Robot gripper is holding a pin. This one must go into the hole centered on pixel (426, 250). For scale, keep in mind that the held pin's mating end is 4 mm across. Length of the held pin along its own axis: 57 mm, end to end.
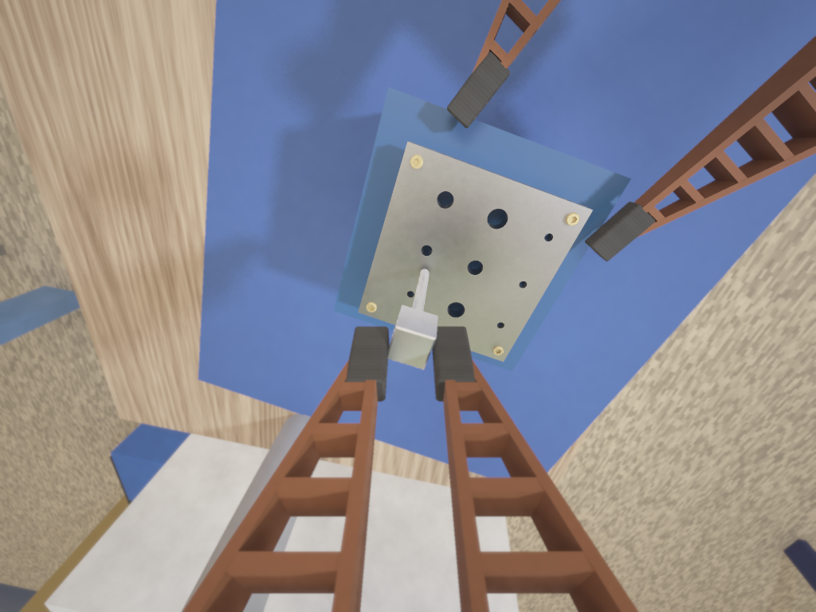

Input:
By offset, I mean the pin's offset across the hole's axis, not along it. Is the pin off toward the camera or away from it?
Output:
away
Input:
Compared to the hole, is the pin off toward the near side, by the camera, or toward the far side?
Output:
Toward the far side, 9.6 mm.
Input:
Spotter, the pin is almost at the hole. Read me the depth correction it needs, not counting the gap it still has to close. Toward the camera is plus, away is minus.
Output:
+9.6 mm
